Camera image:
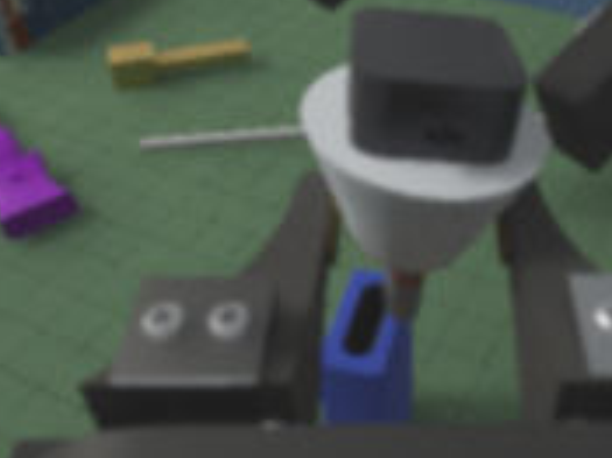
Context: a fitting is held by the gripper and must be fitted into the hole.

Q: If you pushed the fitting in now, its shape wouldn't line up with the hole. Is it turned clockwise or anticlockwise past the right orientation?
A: It's turned anticlockwise past it.

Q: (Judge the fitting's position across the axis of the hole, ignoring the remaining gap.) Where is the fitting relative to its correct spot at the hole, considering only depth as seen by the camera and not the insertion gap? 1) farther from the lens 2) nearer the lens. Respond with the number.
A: 2

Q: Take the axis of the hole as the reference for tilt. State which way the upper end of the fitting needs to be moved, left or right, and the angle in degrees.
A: Left, 7 degrees

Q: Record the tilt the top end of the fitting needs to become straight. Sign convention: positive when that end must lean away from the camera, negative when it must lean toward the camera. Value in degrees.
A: -6°

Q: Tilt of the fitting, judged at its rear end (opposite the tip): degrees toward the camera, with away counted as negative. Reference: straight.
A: -6°

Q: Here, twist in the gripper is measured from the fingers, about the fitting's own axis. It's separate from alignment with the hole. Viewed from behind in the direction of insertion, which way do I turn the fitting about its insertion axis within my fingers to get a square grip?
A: Clockwise

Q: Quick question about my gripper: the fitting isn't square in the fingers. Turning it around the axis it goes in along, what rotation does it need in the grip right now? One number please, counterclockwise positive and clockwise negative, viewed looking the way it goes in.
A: -4°

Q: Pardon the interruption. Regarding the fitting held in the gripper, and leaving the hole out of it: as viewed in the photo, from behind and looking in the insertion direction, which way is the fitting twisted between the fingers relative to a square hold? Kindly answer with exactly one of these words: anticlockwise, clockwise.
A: anticlockwise

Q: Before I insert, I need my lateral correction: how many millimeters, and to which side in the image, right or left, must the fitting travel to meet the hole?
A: 6.8 mm, left

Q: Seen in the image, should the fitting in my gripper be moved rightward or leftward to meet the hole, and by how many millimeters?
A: Leftward, 6.8 mm
